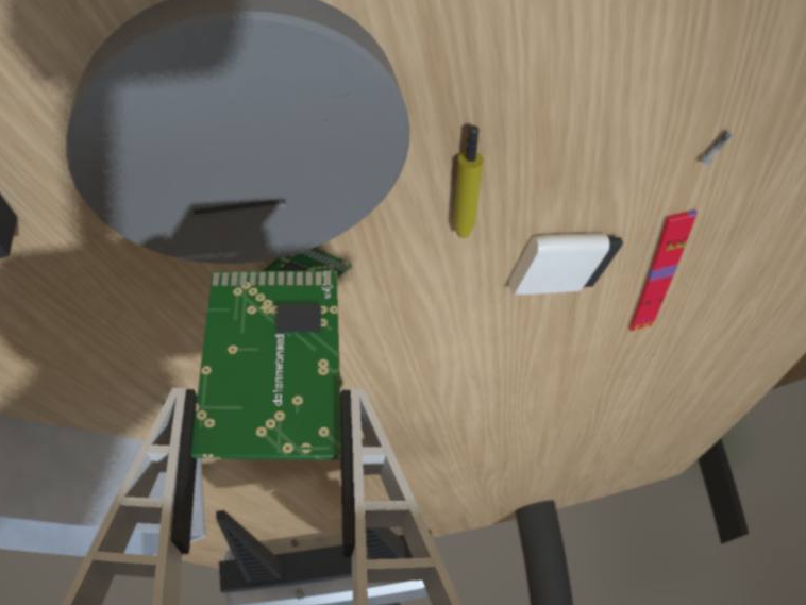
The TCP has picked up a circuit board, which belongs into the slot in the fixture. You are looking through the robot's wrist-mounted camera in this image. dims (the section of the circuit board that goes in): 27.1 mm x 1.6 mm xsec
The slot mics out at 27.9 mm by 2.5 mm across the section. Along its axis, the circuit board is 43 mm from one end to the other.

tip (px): (274, 273)
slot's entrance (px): (238, 208)
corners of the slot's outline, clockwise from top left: (192, 211), (284, 200), (284, 205), (193, 216)
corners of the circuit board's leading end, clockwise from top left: (212, 271), (336, 270), (336, 275), (213, 276)
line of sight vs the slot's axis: 49 degrees
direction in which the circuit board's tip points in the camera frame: [0.00, -0.83, 0.55]
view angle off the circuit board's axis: 50 degrees
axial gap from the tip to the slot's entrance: 46.5 mm
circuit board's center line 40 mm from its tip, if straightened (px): (293, 449)
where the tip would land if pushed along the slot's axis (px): (260, 130)
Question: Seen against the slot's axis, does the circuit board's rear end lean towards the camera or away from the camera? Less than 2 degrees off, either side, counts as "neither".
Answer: towards
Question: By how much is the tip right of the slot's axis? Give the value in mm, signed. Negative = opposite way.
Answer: 7.7
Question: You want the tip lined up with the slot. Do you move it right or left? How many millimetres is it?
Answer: left, 7.7 mm
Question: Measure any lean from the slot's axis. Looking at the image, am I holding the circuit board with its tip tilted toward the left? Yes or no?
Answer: No
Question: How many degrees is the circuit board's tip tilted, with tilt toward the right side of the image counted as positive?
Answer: 7°
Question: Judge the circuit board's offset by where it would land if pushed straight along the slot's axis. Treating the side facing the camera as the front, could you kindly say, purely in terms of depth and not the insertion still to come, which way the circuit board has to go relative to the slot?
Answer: Toward the back
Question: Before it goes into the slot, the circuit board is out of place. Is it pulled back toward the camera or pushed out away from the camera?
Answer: Pulled back
